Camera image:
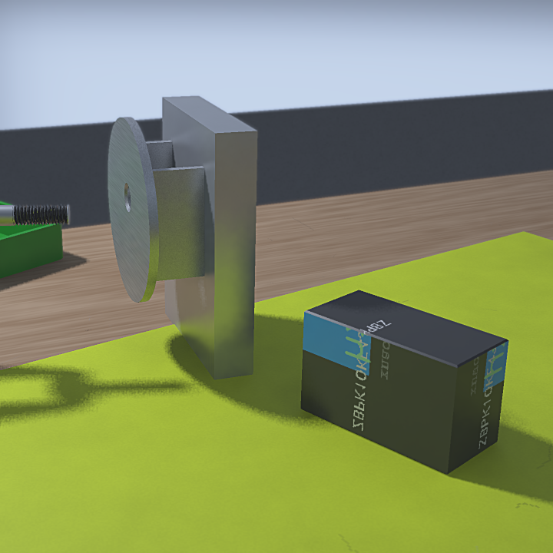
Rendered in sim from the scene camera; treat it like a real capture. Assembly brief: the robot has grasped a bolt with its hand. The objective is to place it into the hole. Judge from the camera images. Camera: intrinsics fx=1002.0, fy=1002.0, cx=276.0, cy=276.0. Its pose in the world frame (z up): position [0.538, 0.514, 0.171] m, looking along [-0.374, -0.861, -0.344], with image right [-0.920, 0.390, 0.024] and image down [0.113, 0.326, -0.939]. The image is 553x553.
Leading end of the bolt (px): [69, 214]
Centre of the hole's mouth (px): [127, 197]
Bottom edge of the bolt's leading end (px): [69, 224]
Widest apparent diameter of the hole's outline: 24 px
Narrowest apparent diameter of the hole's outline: 5 px
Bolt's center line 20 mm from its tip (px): [15, 215]
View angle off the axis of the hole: 78.1 deg
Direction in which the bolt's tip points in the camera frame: [0.99, -0.02, 0.12]
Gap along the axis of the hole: 23 mm
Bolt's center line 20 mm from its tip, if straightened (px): [15, 218]
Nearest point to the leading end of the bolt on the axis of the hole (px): [68, 201]
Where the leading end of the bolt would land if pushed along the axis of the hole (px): [128, 209]
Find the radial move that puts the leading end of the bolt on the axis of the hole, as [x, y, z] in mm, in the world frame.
[-0.1, -1.8, 4.5]
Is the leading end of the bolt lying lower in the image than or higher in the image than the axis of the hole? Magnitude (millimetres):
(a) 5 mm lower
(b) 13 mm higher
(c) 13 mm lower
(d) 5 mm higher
a
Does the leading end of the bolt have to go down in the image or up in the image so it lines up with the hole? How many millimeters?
Up, 5 mm
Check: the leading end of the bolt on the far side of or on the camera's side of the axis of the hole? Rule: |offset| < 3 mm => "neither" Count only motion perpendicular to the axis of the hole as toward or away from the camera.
neither
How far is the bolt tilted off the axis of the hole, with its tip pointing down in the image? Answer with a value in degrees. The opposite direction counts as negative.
3.8
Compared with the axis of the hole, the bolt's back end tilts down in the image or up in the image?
Up
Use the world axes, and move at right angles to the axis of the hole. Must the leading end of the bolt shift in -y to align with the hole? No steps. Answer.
Yes
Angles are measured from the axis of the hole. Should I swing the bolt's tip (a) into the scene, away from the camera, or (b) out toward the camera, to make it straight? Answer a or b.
a
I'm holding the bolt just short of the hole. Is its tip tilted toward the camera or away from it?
Toward the camera.
